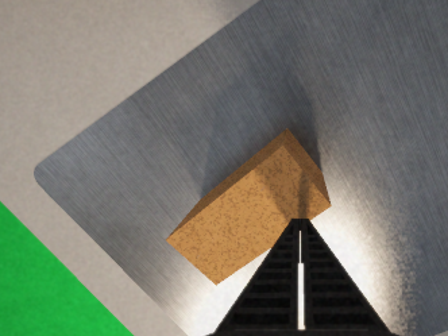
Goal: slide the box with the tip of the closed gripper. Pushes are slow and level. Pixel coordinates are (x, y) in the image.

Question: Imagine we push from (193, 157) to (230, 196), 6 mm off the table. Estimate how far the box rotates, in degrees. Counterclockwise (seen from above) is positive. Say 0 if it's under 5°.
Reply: 30
